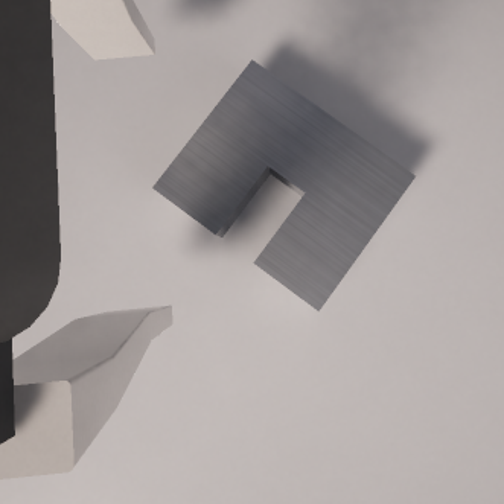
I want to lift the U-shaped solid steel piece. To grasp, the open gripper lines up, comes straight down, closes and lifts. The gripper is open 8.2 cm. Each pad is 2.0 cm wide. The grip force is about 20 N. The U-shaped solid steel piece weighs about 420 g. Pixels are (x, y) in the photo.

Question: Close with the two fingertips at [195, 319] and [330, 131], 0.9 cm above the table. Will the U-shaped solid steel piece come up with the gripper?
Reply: No.
